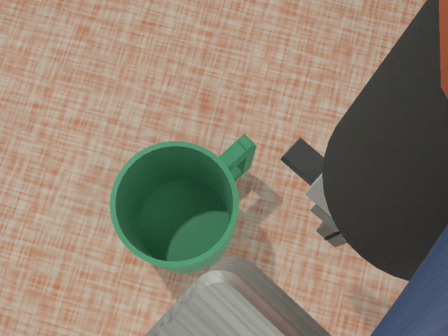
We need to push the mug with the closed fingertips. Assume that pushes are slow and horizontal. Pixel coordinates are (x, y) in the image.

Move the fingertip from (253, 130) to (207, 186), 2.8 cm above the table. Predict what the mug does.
It slides along with almost no turn.
